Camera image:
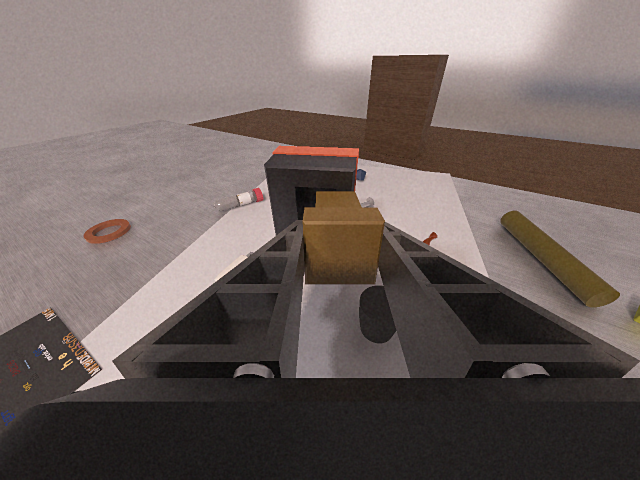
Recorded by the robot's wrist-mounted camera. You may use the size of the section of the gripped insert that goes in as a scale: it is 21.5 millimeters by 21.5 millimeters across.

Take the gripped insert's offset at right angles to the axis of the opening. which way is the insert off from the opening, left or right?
right
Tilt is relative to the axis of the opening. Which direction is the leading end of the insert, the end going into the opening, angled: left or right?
left
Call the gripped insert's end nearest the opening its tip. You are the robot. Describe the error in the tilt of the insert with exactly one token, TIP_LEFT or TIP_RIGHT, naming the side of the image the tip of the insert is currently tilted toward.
TIP_LEFT
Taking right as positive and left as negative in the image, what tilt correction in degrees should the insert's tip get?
7°
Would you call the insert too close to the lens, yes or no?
Yes
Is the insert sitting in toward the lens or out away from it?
in
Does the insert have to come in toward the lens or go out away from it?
out
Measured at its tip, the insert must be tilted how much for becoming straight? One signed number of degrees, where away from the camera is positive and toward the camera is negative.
-11°
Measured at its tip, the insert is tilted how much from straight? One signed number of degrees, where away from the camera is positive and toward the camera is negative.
+11°
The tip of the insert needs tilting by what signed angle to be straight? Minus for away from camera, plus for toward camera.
+11°
